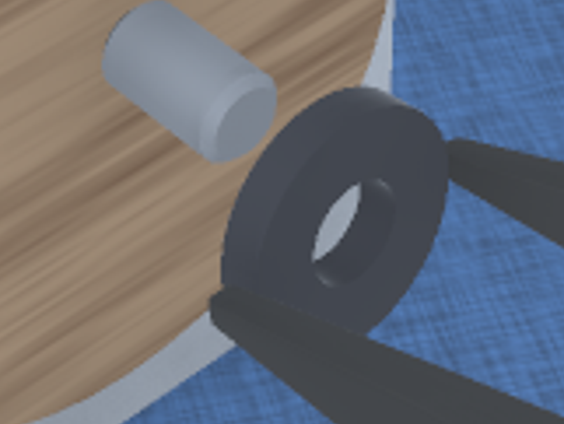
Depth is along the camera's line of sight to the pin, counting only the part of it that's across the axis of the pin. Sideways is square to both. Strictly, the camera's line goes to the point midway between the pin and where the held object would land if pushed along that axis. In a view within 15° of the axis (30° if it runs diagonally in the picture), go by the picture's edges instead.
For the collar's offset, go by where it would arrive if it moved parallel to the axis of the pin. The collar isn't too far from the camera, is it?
No, it isn't.
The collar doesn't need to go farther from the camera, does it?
Yes, it does.
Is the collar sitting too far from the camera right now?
No
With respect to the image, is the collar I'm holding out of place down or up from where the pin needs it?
down
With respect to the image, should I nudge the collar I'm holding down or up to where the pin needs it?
up
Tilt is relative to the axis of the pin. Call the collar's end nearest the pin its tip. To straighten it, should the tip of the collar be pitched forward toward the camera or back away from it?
The tip should be pitched forward toward the camera.
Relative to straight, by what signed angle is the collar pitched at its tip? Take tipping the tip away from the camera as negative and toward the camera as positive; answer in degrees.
-4.3°
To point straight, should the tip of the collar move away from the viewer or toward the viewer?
toward
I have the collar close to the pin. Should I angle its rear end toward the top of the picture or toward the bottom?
Bottom
